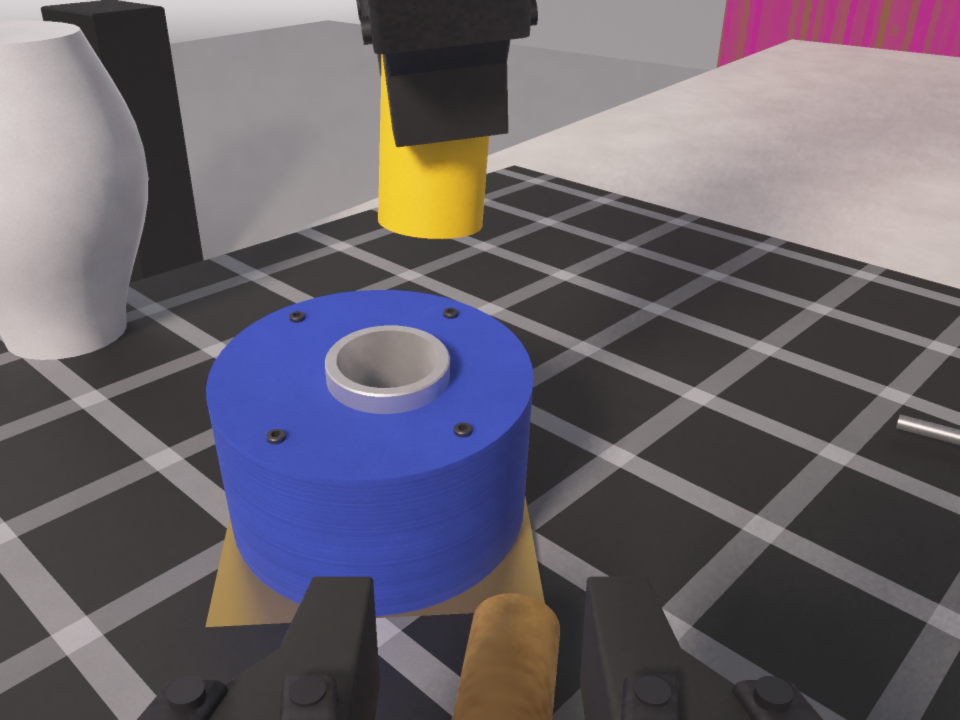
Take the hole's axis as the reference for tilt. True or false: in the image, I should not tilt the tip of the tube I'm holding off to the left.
True

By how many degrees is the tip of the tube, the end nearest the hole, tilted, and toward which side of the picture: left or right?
4° to the left

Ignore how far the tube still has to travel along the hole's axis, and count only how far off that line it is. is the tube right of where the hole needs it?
yes

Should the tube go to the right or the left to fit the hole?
It should go to the left.

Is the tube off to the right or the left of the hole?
It's off to the right.

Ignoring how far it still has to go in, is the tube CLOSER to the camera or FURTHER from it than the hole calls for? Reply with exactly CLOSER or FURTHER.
CLOSER

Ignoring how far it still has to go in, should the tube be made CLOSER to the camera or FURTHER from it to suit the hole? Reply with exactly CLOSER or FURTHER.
FURTHER

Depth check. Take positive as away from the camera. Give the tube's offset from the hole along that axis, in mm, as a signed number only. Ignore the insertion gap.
-4.5

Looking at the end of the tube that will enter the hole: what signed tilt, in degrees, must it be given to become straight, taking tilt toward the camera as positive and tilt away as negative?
-8°

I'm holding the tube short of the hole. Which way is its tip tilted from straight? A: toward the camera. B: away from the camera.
A

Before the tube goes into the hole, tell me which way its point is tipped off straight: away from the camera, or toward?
Toward
